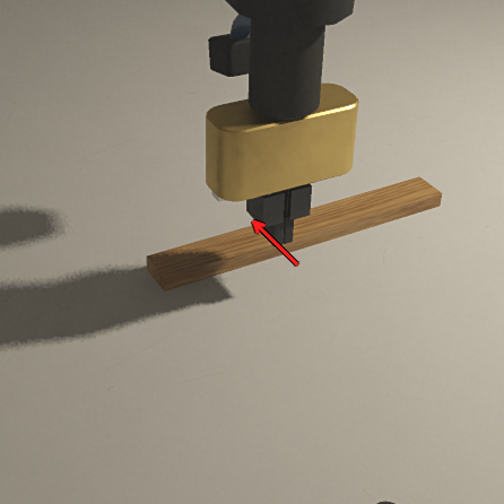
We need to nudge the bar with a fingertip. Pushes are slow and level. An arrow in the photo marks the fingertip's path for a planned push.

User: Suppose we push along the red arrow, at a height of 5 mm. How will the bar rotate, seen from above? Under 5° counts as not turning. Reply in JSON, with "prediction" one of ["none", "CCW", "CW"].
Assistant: {"prediction": "CW"}
